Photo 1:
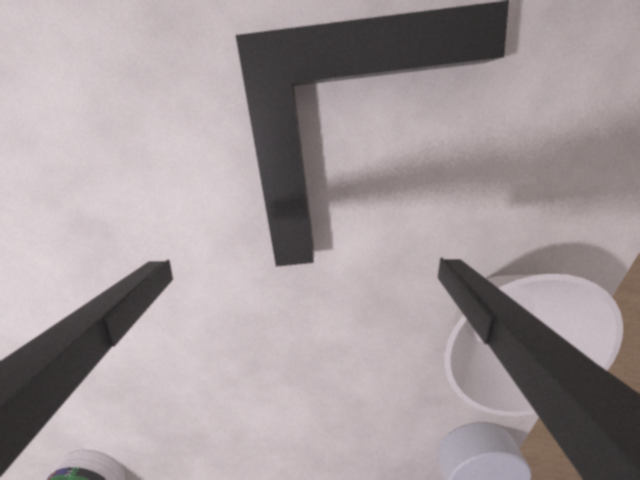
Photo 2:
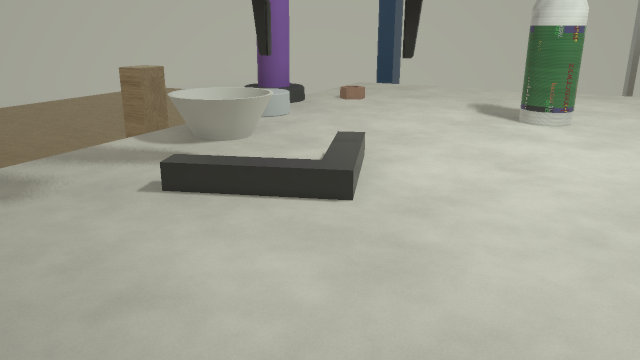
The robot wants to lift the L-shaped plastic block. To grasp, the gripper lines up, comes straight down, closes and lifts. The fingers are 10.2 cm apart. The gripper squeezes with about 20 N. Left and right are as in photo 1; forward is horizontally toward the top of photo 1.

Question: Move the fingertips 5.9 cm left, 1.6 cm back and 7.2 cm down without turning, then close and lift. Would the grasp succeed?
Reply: No

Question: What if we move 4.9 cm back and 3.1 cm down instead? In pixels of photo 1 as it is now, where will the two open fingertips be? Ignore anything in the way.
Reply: [211, 327] and [406, 326]

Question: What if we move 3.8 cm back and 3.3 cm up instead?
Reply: [148, 416] and [457, 414]

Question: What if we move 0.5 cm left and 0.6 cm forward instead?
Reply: [156, 255] and [427, 253]
